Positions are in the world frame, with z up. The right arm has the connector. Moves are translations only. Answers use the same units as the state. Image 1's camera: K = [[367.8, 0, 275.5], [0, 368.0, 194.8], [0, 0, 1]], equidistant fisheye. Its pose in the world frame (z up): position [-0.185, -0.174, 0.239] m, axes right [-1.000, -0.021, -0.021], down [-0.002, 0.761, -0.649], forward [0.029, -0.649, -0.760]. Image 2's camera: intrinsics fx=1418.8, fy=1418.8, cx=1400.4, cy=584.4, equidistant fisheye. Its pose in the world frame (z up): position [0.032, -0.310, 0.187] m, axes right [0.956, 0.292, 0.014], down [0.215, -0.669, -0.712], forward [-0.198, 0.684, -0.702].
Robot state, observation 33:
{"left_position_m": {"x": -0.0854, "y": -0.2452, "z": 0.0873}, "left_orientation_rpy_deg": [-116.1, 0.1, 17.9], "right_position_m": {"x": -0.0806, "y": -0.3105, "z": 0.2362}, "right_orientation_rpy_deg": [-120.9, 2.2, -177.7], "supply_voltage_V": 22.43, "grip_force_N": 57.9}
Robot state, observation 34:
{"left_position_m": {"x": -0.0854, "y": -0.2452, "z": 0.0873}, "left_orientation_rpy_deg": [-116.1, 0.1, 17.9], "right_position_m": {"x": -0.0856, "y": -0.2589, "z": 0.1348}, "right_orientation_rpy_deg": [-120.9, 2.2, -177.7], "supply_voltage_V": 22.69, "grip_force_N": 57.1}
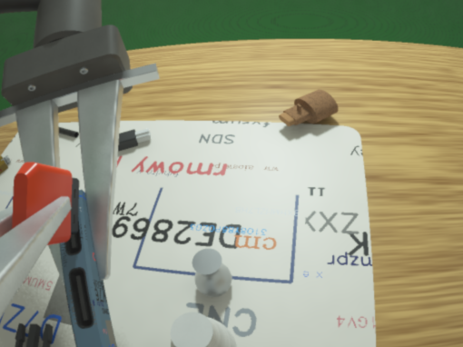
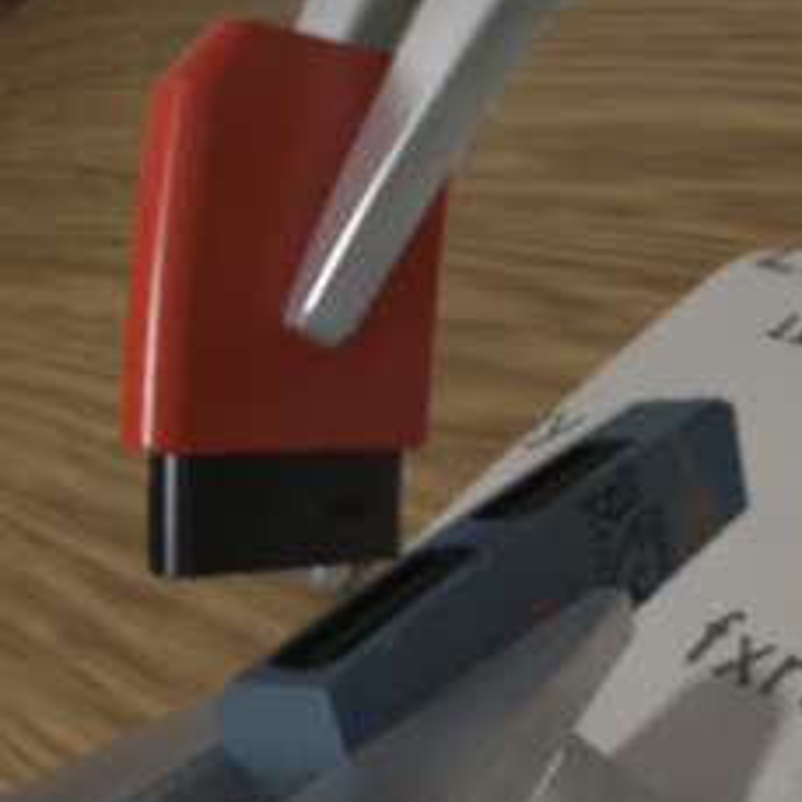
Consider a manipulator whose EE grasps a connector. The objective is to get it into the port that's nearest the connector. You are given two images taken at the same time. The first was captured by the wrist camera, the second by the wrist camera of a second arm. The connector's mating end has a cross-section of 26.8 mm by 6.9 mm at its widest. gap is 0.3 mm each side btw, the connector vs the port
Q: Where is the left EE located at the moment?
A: {"x": -0.0854, "y": -0.2452, "z": 0.0873}

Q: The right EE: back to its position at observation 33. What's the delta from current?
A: {"x": 0.0050, "y": -0.0516, "z": 0.1014}
